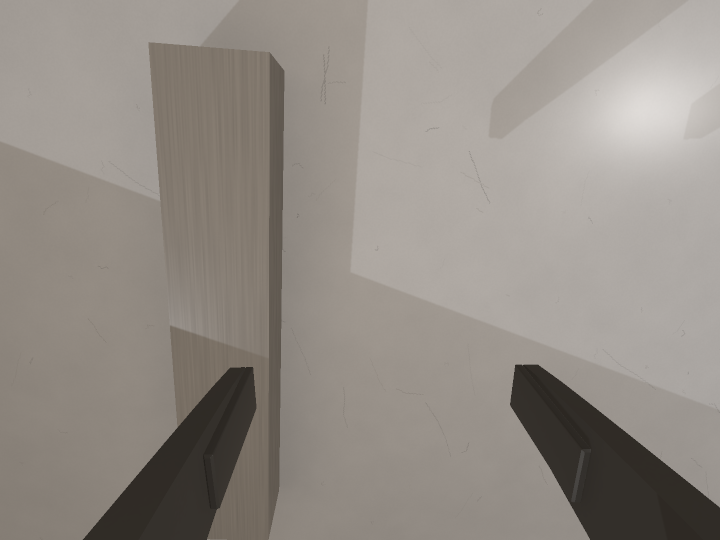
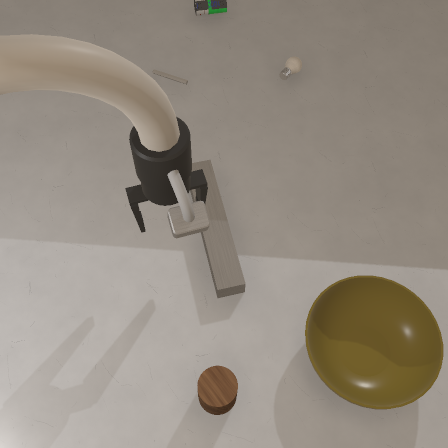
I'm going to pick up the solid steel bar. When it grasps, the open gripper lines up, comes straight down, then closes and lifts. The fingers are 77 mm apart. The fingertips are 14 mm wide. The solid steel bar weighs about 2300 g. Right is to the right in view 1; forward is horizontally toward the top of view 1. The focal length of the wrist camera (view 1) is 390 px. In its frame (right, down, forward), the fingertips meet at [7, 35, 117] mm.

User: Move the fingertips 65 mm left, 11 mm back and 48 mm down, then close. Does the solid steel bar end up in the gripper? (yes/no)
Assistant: no

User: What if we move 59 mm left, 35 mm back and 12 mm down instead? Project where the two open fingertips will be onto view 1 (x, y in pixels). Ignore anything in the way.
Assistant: [101, 456] and [322, 452]

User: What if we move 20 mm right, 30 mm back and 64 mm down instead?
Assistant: [332, 364] and [492, 363]

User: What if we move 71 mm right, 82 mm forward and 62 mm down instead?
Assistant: [458, 113] and [650, 114]
